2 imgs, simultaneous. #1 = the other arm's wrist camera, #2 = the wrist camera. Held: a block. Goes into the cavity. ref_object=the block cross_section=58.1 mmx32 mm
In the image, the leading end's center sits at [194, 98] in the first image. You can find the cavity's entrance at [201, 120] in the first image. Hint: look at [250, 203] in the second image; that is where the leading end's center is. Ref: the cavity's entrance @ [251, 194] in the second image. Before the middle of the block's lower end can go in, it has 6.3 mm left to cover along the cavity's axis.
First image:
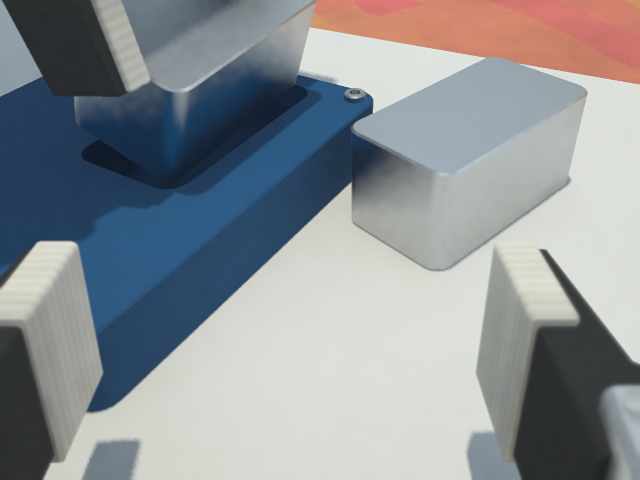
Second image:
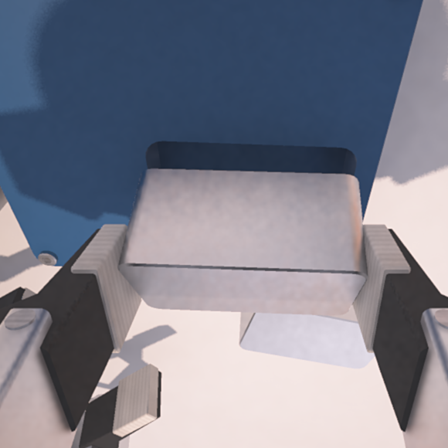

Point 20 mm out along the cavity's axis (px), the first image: [189, 50]
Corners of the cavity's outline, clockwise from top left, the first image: [71, 155], [222, 65], [315, 90], [172, 194]
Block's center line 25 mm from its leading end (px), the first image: [203, 17]
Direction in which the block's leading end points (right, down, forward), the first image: [-0.23, 0.61, 0.76]
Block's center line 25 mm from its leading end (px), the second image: [245, 284]
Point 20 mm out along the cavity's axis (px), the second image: [249, 238]
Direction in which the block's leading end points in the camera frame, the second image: [0.04, -0.87, 0.50]
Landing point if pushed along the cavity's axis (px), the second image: [251, 191]
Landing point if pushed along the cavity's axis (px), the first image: [198, 119]
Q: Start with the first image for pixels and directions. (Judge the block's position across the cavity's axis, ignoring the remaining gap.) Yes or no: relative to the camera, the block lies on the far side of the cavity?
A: Yes
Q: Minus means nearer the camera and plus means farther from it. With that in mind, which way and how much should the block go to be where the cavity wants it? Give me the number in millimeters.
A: -0.8 mm
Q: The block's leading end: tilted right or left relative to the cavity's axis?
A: Left
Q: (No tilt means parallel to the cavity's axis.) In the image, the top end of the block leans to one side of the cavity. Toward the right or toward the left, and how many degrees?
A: Toward the right, 12°
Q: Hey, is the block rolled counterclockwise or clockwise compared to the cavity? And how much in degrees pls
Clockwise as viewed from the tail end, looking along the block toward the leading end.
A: Counterclockwise, 2°
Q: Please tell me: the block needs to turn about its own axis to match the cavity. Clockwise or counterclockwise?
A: Clockwise
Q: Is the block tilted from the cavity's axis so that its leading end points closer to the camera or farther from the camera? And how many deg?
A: Farther, 15°
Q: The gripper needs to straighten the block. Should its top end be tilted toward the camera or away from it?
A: away
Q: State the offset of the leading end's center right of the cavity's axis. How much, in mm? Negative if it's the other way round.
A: -0.9
